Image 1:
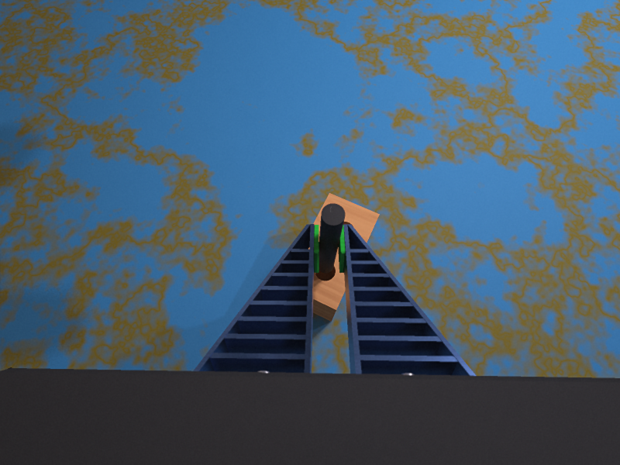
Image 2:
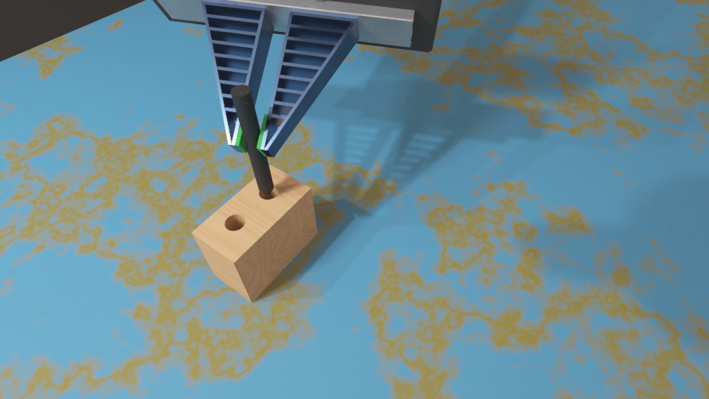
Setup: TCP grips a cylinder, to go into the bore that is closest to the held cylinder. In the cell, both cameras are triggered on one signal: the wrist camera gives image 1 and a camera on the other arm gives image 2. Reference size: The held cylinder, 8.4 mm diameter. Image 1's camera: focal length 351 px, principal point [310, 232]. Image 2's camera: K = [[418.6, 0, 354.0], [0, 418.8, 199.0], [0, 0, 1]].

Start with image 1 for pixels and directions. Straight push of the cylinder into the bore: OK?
No. Shift the cylinder 0.0014 m towards the camera. Then guide it straight in.
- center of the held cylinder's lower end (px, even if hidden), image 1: [325, 267]
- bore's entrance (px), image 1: [325, 270]
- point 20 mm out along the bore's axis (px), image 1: [327, 259]
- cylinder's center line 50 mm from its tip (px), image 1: [330, 233]
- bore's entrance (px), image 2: [268, 192]
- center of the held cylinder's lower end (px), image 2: [267, 193]
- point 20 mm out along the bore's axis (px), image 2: [262, 167]
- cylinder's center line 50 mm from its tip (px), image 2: [249, 123]
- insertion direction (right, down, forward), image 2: [0.01, 0.63, 0.78]
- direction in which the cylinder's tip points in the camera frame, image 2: [0.01, 0.63, 0.78]
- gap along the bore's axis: 0.0007 m
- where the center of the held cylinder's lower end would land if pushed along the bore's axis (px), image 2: [268, 194]
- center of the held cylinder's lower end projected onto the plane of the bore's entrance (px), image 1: [325, 268]
